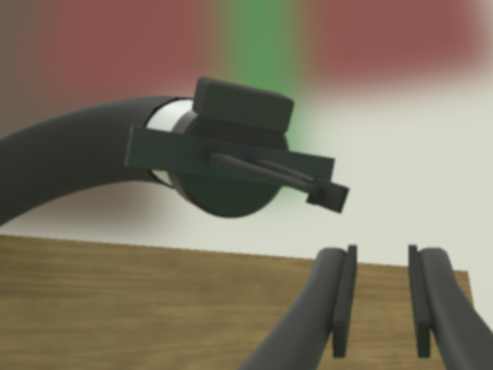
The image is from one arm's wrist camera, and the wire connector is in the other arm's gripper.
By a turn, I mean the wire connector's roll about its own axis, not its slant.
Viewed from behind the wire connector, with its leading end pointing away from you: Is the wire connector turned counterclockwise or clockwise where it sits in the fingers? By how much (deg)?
10° counterclockwise
